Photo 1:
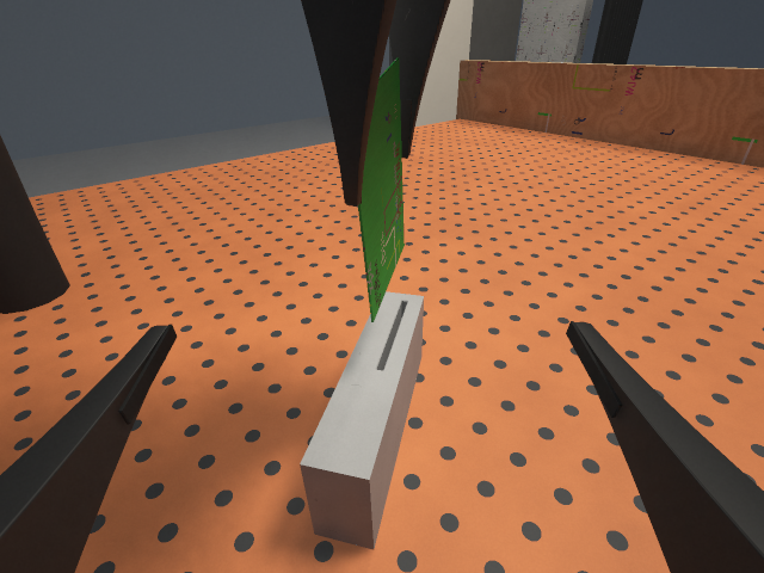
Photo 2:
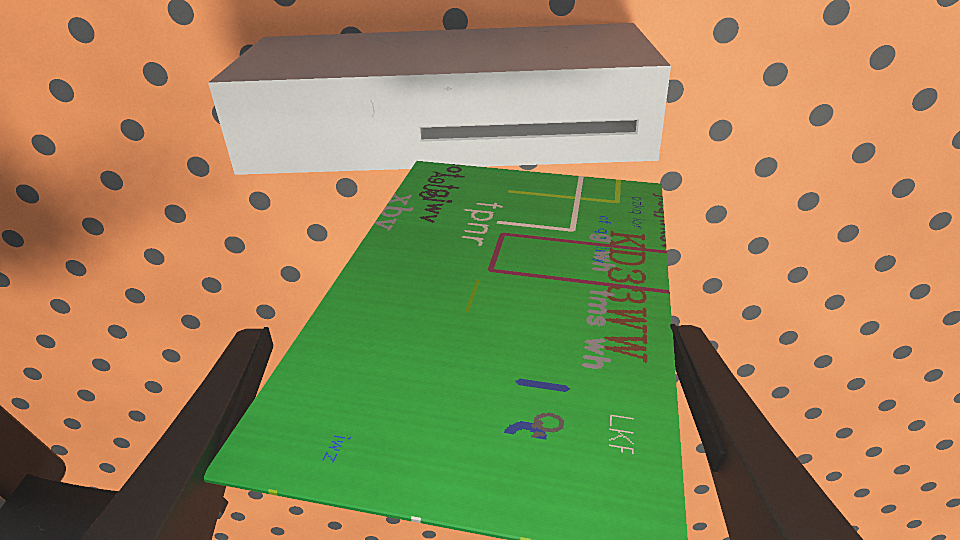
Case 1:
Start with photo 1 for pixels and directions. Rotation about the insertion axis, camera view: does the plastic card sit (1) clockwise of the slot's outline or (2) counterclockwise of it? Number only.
1
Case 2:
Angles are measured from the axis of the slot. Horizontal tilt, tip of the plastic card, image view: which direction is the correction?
Left
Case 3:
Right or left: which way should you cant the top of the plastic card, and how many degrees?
Right, 2.1 degrees
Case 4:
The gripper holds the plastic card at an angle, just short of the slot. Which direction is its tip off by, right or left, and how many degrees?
Right, 2.1 degrees
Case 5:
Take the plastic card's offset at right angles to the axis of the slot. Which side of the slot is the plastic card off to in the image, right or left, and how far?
Left, 1.7 mm
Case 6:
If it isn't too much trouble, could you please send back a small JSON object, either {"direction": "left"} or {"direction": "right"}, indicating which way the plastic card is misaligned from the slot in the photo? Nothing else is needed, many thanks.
{"direction": "left"}
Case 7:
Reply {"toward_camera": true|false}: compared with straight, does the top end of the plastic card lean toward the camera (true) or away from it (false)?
{"toward_camera": true}
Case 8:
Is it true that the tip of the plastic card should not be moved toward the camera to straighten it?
No
